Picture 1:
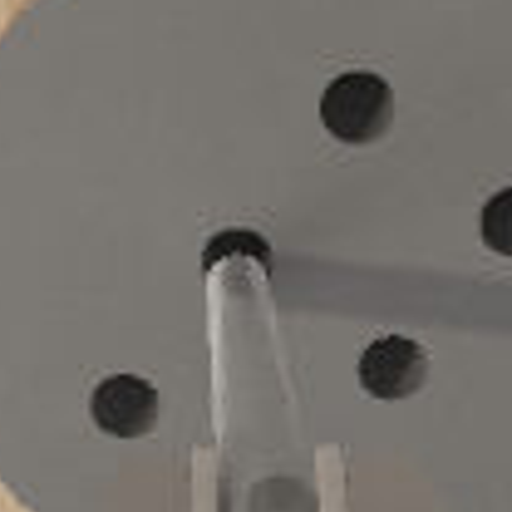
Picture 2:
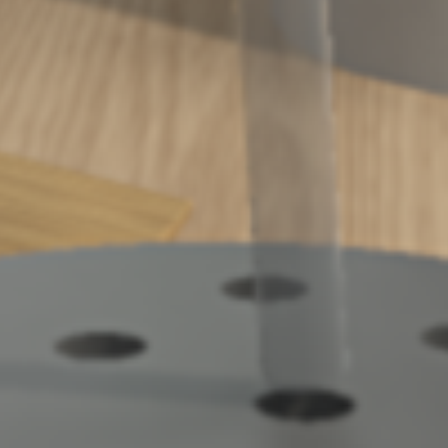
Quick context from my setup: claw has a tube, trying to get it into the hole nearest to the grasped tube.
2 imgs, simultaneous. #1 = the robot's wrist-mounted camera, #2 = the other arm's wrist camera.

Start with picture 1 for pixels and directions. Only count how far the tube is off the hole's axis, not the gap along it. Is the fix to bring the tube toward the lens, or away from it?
Toward the lens, 1.9 mm.
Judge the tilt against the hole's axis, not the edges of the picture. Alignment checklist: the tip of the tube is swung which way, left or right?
left
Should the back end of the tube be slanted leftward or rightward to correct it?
It should be slanted leftward.
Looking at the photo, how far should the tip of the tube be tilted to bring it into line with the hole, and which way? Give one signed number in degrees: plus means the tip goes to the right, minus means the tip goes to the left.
3°
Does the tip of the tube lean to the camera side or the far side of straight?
It leans to the far side, by 6°.
